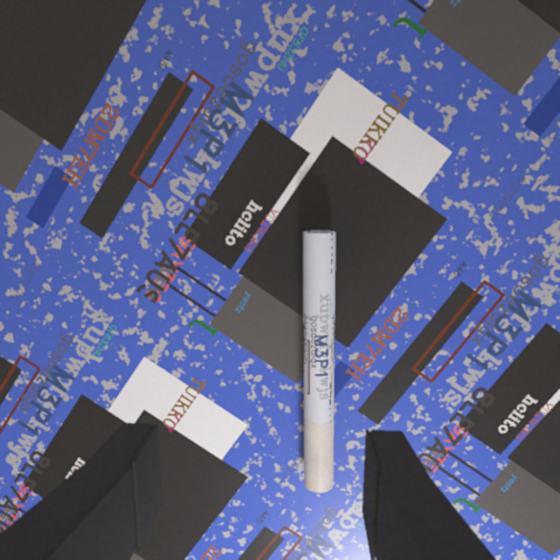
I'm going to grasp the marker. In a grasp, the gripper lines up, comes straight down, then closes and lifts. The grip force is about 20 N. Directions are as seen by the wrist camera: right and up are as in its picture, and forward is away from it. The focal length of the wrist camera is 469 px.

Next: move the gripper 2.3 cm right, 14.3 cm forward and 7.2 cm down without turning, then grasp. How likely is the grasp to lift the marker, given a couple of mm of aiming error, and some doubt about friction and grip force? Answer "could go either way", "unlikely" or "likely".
could go either way

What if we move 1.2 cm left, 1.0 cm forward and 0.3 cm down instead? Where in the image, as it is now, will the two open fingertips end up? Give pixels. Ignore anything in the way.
[126, 461] and [313, 468]

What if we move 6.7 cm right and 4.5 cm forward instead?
[378, 414] and [529, 419]

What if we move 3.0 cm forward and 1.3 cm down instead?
[183, 469] and [346, 474]
